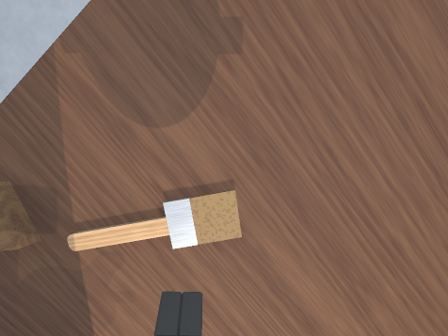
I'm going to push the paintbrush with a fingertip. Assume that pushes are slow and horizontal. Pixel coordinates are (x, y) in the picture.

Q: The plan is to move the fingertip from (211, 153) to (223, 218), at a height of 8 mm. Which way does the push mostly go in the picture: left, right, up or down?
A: down

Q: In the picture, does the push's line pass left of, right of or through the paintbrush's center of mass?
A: Right of it

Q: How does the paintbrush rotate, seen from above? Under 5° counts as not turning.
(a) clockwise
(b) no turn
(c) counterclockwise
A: a
